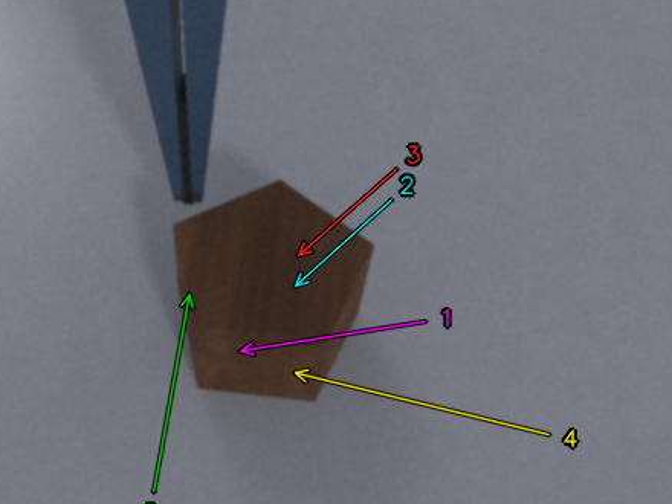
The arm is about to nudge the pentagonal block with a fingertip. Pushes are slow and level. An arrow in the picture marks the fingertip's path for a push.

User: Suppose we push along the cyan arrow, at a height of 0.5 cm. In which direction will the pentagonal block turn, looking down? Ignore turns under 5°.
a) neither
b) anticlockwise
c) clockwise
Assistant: a
